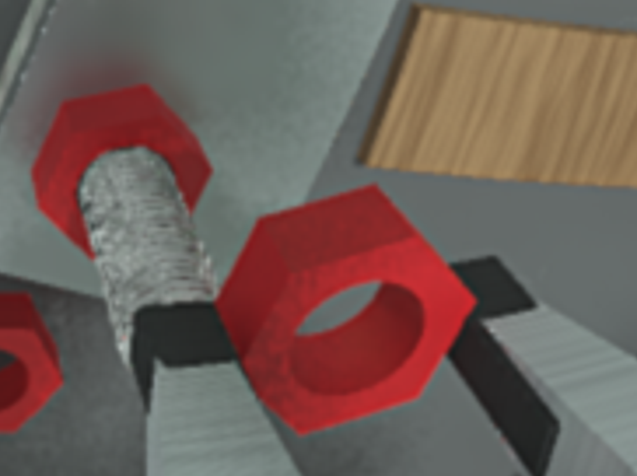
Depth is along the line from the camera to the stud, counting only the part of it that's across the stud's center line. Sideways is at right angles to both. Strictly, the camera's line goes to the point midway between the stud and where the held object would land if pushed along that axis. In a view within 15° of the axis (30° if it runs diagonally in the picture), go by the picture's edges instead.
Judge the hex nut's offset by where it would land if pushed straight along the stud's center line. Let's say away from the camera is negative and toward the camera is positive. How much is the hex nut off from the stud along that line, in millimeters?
+9 mm
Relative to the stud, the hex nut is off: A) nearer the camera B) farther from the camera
A
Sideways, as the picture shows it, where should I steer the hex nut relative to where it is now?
Further left
